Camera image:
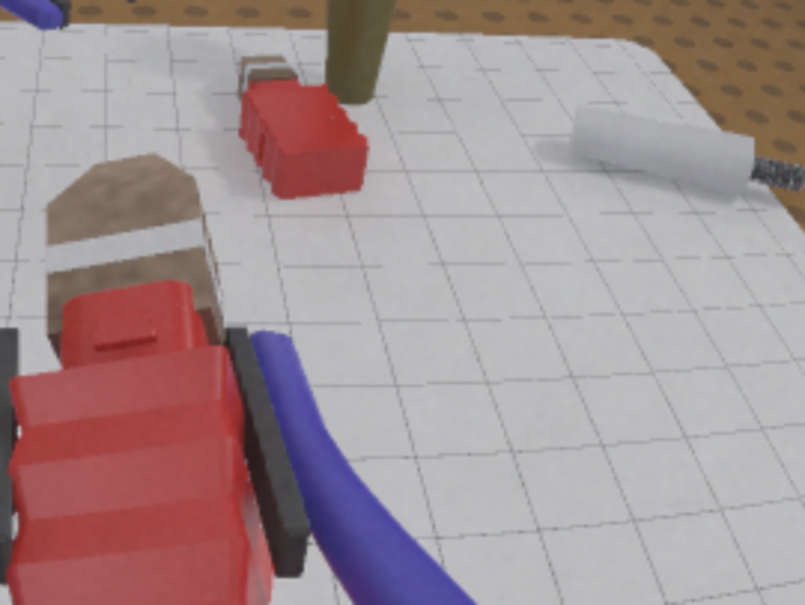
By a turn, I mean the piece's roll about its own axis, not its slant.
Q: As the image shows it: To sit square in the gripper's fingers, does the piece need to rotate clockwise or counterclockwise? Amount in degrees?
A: 15° clockwise
